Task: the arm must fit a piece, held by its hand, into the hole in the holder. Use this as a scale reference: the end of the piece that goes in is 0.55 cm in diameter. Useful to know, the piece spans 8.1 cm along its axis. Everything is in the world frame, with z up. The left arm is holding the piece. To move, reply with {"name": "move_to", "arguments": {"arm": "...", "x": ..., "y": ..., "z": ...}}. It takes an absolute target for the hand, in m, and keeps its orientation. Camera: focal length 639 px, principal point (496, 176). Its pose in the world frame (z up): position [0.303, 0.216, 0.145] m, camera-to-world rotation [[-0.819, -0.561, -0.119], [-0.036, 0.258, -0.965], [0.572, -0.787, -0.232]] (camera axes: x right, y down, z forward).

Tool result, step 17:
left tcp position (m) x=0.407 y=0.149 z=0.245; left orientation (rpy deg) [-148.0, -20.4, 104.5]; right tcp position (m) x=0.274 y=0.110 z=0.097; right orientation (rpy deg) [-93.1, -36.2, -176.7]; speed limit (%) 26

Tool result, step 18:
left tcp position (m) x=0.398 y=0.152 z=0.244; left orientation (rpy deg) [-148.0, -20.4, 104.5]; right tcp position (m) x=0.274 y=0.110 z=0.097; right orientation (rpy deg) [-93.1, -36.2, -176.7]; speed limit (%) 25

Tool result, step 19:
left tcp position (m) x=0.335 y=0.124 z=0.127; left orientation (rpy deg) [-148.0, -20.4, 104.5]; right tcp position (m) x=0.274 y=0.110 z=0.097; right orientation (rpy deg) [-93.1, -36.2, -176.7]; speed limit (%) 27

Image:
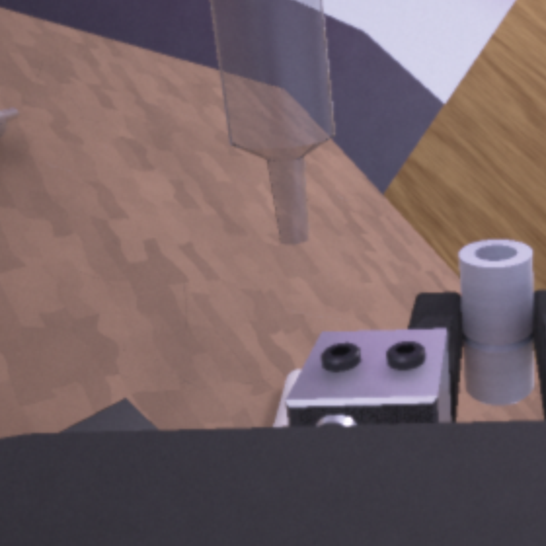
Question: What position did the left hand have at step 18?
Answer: x=0.398 y=0.152 z=0.244

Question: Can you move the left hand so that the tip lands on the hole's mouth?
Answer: {"name": "move_to", "arguments": {"arm": "left", "x": 0.306, "y": 0.113, "z": 0.140}}

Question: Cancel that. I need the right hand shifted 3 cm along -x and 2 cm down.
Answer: {"name": "move_to", "arguments": {"arm": "right", "x": 0.244, "y": 0.110, "z": 0.077}}
